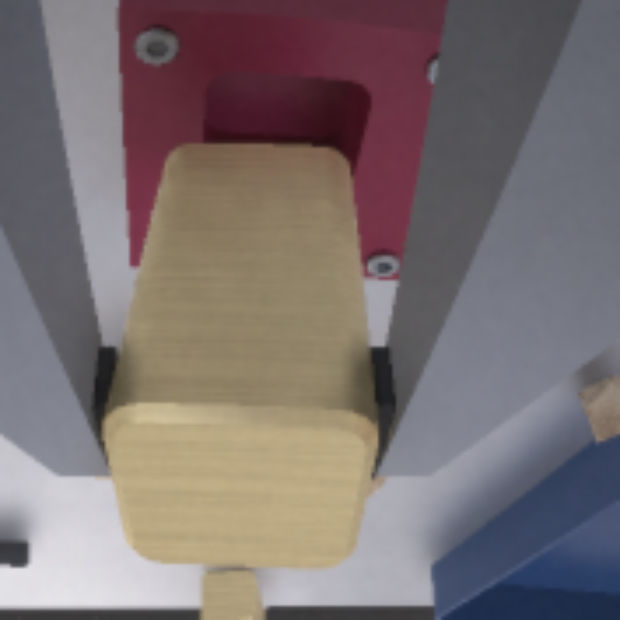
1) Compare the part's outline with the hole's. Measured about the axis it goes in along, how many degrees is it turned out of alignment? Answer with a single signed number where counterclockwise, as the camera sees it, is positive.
+4 degrees
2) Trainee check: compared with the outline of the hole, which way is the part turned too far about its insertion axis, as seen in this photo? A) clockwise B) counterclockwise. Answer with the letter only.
B
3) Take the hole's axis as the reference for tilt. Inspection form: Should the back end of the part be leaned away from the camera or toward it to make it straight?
The back end should be leaned 12° away from the camera.
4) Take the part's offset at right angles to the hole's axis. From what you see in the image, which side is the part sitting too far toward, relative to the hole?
The left
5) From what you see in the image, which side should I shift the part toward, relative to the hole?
The right
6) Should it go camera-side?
No.
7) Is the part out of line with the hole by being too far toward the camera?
Yes
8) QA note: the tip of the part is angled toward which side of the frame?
Right
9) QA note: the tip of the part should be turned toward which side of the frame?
Left
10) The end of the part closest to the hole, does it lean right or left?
It leans right.
